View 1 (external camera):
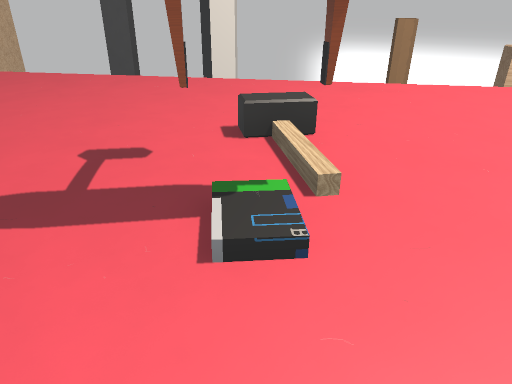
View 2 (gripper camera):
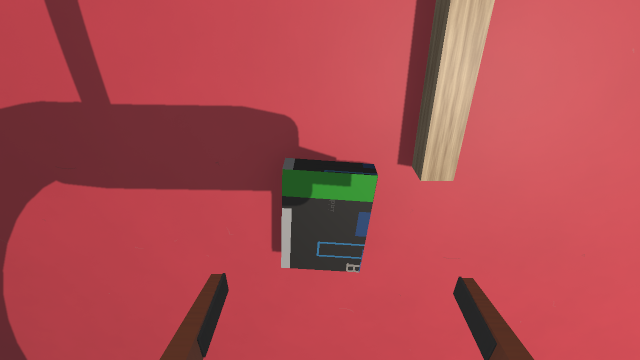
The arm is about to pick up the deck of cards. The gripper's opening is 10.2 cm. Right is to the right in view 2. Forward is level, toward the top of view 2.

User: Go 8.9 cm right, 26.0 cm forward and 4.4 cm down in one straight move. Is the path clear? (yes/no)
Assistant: yes
